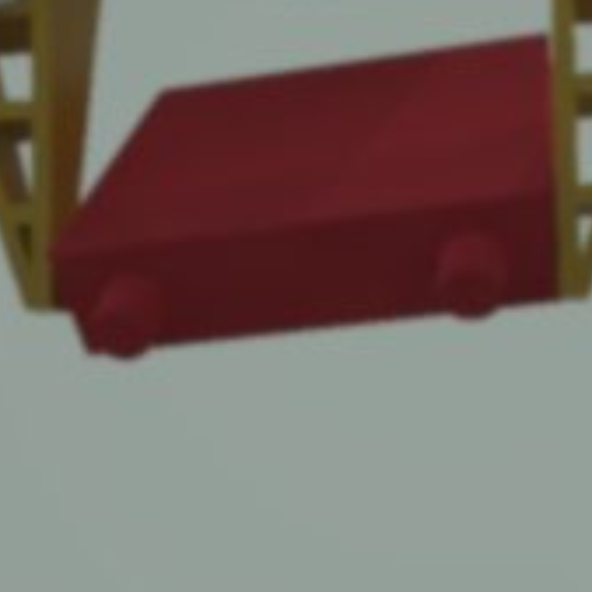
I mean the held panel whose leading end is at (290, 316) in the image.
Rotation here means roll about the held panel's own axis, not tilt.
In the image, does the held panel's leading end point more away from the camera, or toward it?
toward
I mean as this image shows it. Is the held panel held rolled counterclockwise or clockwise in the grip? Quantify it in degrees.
5° counterclockwise
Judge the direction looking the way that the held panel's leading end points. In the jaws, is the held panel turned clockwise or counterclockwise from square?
clockwise
